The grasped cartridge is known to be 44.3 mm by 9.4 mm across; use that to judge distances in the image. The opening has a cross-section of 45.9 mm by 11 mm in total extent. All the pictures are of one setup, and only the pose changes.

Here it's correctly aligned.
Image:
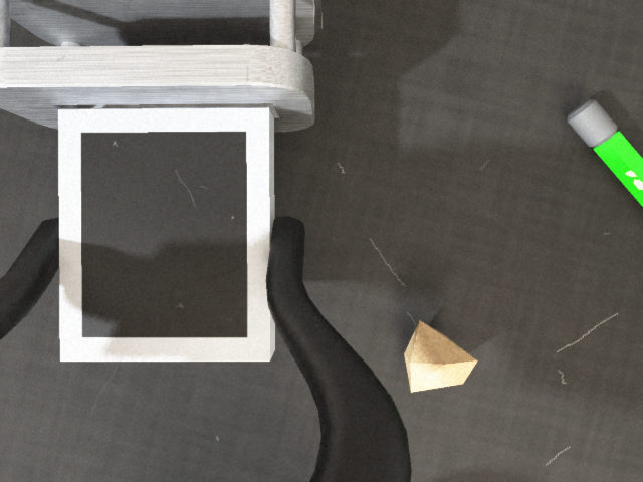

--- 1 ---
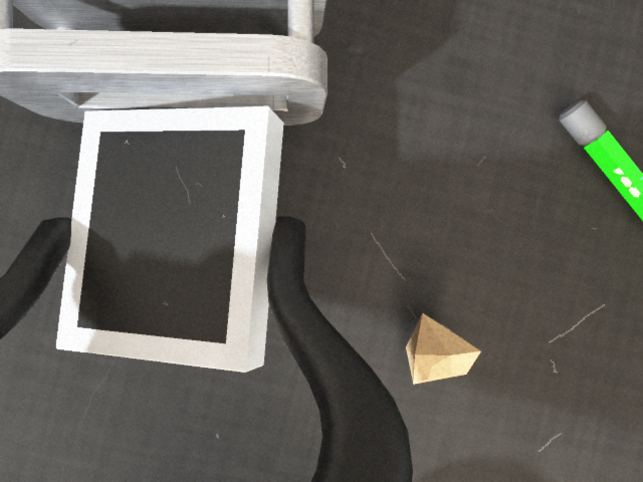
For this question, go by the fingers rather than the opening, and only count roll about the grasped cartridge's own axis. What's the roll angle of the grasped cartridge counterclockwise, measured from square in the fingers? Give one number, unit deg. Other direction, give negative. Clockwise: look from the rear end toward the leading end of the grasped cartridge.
13

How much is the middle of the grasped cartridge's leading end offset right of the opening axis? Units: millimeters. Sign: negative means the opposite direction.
1.0

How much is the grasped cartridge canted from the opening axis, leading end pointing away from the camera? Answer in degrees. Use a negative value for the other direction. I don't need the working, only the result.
4

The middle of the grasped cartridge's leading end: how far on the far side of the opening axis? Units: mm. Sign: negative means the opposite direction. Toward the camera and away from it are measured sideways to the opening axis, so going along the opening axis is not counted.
4.8

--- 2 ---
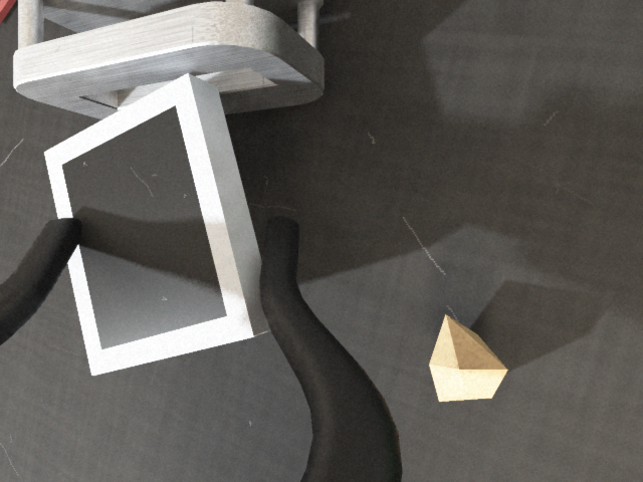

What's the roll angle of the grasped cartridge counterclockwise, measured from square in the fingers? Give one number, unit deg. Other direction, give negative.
25

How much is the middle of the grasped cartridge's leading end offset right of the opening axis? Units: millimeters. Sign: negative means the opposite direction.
-9.9

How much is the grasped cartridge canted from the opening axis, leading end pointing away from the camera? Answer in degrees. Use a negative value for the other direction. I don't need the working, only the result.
10

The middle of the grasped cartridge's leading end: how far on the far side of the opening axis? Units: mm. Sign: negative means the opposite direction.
4.0

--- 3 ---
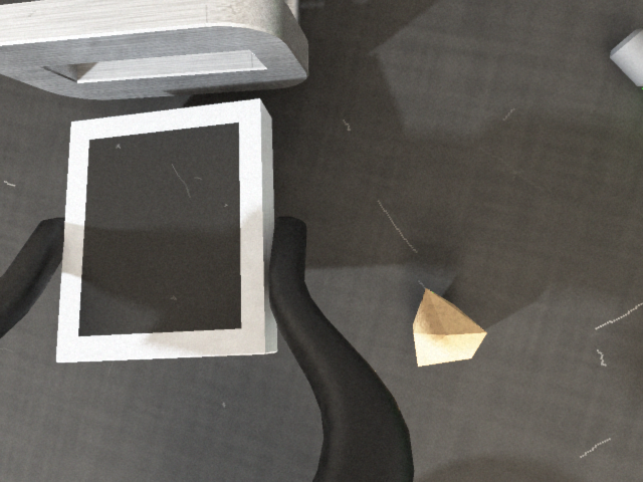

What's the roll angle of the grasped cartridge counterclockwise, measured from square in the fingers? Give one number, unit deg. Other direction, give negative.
8

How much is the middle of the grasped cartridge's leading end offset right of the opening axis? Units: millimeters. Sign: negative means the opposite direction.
3.5

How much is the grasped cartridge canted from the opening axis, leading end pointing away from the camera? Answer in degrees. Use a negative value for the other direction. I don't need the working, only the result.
13

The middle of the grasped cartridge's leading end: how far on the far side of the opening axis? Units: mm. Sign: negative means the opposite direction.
6.1
